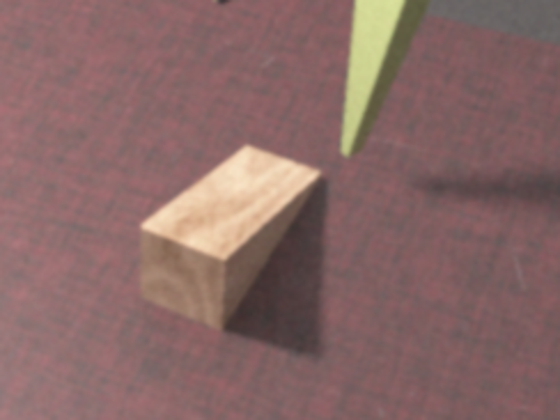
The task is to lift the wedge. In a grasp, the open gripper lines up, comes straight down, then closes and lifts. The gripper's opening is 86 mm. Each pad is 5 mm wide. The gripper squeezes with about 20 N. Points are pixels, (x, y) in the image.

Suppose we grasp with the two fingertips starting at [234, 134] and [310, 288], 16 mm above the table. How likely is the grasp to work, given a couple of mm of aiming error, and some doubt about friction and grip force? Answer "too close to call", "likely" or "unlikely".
unlikely
